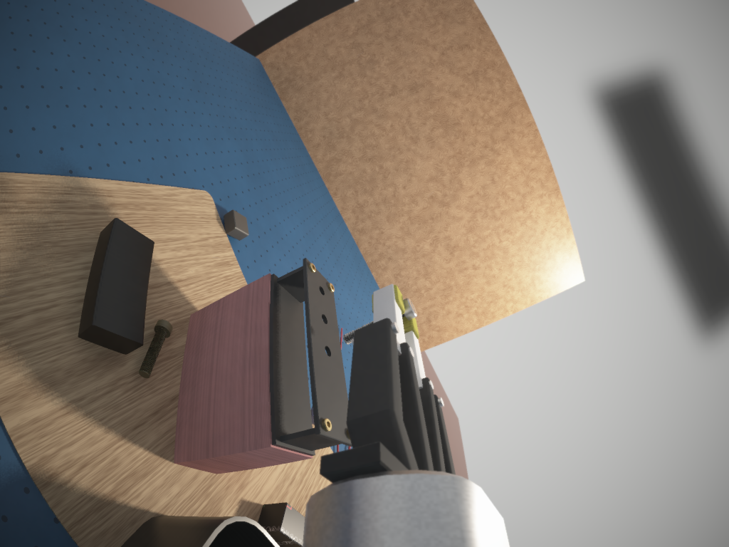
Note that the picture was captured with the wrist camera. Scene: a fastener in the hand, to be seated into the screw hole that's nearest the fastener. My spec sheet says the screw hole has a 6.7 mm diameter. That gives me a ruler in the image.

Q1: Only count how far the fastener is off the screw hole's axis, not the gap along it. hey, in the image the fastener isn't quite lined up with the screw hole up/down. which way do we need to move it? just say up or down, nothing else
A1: down
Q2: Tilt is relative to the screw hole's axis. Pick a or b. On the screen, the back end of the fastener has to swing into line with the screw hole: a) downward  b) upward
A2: a
